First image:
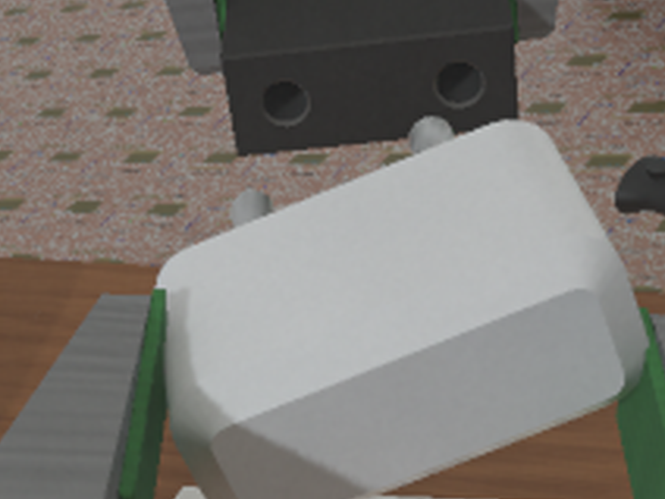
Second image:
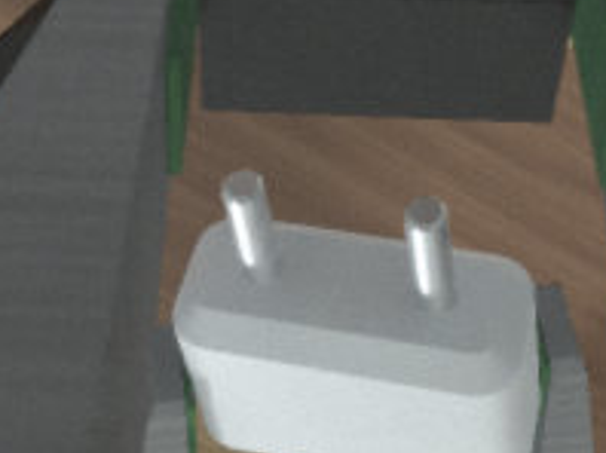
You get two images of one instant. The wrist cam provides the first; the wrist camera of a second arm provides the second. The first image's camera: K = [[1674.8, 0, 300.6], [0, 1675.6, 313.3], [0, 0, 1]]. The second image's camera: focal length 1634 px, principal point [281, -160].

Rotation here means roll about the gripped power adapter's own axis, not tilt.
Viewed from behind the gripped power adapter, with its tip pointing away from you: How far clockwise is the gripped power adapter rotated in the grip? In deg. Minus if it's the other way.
-23
